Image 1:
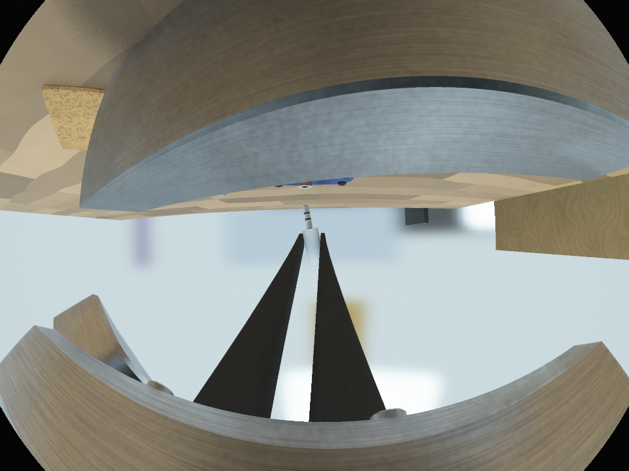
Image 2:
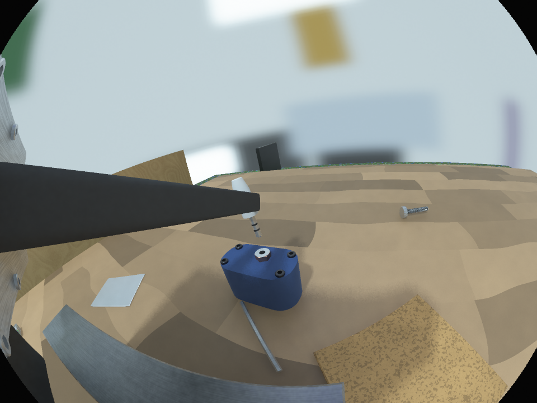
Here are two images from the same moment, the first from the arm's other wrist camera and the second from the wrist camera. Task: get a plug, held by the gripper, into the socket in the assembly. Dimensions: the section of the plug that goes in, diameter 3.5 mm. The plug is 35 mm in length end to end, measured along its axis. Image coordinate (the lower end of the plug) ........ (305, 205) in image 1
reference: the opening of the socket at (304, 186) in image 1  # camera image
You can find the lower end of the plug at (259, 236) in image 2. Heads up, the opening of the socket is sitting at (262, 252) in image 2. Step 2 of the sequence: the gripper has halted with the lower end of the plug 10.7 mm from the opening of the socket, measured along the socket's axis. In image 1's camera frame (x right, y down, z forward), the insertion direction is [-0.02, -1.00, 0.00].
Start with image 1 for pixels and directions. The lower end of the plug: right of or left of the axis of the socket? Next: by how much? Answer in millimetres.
0.1 mm right

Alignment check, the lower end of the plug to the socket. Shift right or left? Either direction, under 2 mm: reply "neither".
neither

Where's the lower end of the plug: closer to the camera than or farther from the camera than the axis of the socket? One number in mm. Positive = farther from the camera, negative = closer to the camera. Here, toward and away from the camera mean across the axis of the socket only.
1.4

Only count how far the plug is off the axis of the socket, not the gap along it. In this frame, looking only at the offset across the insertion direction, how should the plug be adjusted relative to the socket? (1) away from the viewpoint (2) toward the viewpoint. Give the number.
2

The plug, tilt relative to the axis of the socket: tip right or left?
left

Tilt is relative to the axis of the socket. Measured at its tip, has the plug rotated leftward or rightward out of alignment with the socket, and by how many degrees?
Leftward, 10°

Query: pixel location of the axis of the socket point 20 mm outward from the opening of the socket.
(305, 221)

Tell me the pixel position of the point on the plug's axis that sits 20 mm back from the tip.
(311, 239)

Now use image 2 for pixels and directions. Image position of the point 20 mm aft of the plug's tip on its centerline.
(246, 204)

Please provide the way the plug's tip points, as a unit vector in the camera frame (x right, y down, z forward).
[0.33, 0.91, 0.26]

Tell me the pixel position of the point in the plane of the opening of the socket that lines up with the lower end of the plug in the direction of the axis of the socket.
(263, 251)

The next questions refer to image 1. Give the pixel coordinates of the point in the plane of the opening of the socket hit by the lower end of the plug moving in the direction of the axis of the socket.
(305, 187)

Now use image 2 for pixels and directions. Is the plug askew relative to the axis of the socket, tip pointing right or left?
right
